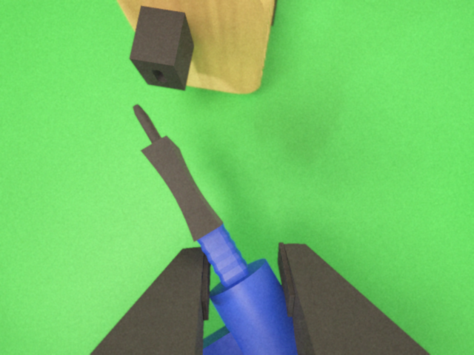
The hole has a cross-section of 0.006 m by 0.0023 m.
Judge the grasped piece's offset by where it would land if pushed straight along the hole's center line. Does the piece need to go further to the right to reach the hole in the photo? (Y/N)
Y
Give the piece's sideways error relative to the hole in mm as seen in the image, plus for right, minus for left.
-3.0 mm
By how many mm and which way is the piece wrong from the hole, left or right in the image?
3.0 mm left
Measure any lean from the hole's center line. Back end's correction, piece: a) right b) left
b
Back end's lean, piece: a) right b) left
a
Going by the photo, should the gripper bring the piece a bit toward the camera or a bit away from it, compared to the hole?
A bit toward the camera, 1.1 mm.
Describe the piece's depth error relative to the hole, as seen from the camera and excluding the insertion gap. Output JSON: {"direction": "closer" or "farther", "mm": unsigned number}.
{"direction": "farther", "mm": 1.1}
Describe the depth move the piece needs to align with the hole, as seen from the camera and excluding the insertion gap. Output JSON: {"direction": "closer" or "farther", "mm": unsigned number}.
{"direction": "closer", "mm": 1.1}
